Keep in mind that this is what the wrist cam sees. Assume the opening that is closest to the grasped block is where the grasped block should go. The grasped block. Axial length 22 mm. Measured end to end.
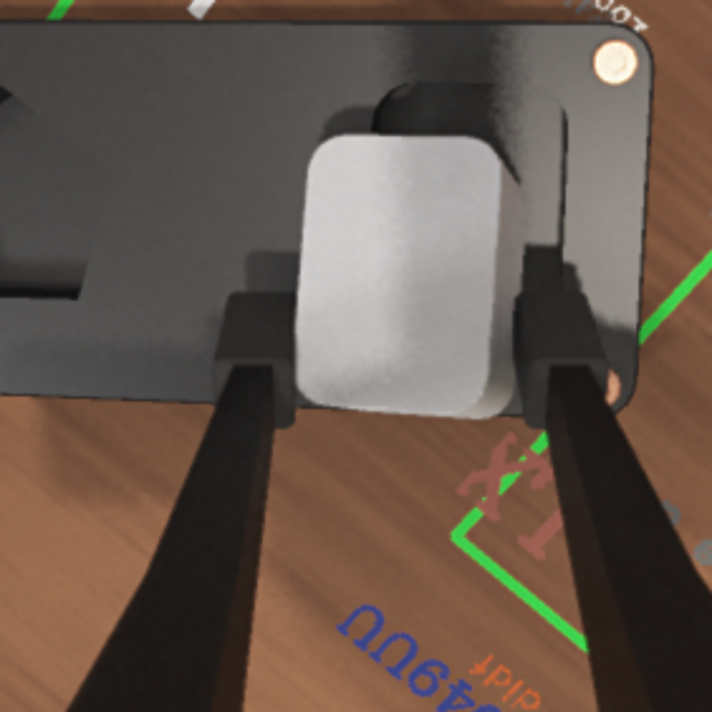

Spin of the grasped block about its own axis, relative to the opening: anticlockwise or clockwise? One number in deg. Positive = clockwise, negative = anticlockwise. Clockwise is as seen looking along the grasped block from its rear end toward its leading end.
1

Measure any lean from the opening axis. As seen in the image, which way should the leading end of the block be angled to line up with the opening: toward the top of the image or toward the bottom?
top

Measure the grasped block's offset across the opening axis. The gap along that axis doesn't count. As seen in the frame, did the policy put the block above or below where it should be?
Below

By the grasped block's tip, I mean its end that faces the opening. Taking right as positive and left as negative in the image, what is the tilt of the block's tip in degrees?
7°

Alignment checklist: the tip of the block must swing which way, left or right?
left
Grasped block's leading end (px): [432, 293]
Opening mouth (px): [466, 215]
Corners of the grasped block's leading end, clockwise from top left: [356, 172], [528, 175], [511, 421], [338, 409]
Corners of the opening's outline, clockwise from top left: [371, 81], [570, 83], [559, 344], [370, 338]
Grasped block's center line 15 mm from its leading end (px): [407, 279]
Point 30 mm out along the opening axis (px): [451, 243]
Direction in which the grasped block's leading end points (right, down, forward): [0.25, 0.08, 0.97]
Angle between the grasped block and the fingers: 37°

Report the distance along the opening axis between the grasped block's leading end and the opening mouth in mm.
Hard to tell from nearly end-on: roughly 0 to 18 mm. A look from the side would help.
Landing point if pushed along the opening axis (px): [436, 285]
